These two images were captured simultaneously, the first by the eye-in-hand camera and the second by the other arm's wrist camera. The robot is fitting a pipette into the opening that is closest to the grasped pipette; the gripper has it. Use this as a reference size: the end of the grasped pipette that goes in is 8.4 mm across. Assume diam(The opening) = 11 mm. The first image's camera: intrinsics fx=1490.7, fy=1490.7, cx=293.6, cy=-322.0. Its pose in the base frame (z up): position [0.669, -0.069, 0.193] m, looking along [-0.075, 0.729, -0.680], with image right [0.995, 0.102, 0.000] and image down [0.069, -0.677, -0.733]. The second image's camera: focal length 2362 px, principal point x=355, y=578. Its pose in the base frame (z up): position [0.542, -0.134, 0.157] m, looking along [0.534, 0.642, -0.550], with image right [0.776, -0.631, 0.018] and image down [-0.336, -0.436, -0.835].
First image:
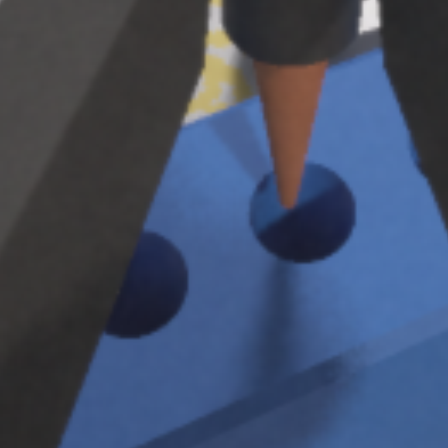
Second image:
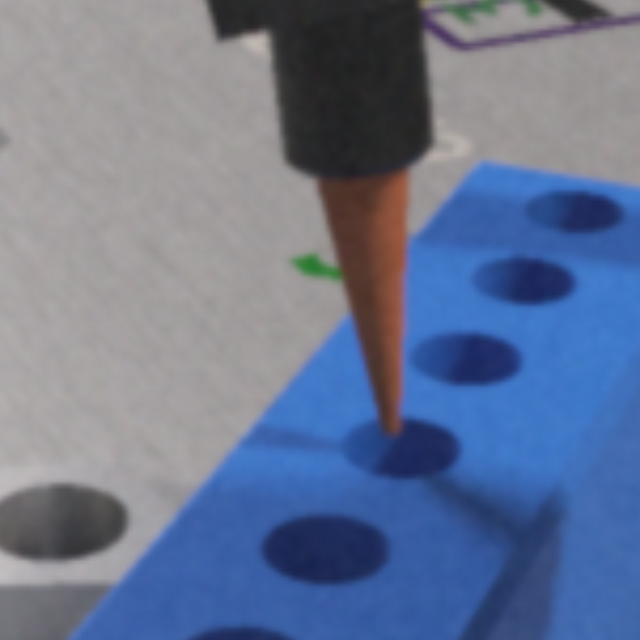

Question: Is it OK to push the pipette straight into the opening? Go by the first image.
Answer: Not yet. Swing the pipette's upper end 11° toward the camera, pivoting on its bottom. Move the pipette 1.5 mm right. Then slide it straight in.
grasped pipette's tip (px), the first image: x=287, y=201
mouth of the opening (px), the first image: x=302, y=211
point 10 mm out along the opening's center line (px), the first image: x=302, y=161
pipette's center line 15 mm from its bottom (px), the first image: x=289, y=96
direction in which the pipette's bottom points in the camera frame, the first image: [-0.01, 0.85, 0.52]
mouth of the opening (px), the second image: x=401, y=447
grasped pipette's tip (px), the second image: x=391, y=431
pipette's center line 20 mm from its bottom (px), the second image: x=366, y=215
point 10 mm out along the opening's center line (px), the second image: x=404, y=348
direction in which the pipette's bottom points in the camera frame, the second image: [0.11, 0.90, 0.42]
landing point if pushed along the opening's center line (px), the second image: x=390, y=453
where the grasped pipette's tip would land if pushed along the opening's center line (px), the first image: x=287, y=212
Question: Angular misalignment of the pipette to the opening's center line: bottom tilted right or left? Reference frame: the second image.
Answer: right
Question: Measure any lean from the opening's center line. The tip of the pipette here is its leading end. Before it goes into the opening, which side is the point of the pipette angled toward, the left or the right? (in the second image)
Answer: It's angled toward the right.
